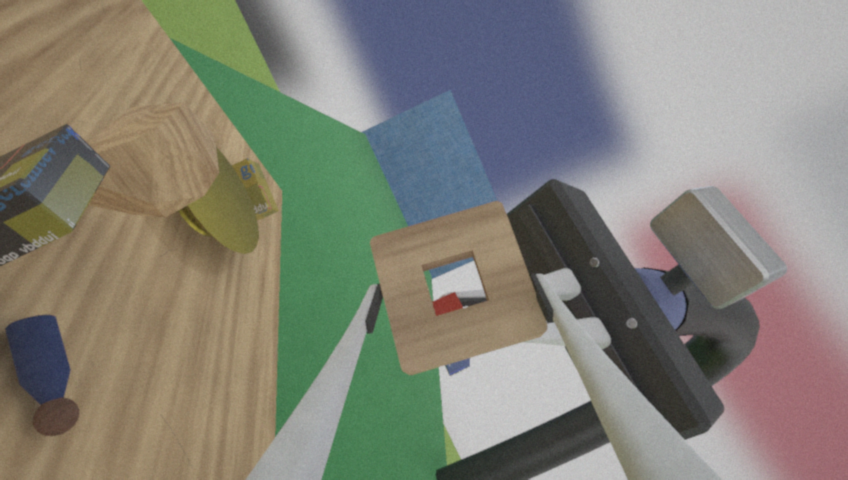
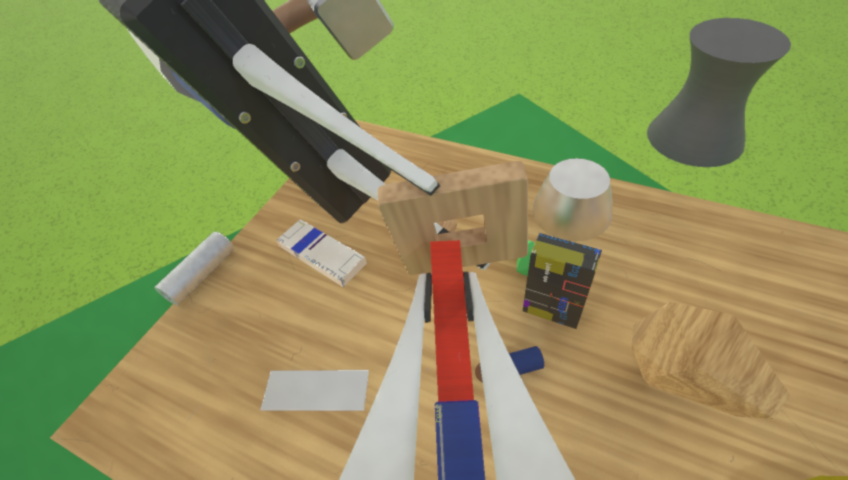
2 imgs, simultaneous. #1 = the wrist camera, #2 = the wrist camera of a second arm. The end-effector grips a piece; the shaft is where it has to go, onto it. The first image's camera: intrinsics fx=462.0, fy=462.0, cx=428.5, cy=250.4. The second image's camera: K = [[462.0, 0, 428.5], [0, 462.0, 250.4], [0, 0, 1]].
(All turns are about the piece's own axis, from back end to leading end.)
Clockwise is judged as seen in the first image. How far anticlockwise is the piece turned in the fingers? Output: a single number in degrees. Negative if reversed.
13
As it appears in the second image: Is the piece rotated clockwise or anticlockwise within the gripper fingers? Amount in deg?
Clockwise, 13°
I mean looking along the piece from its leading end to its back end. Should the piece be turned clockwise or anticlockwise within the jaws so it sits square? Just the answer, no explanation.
Anticlockwise
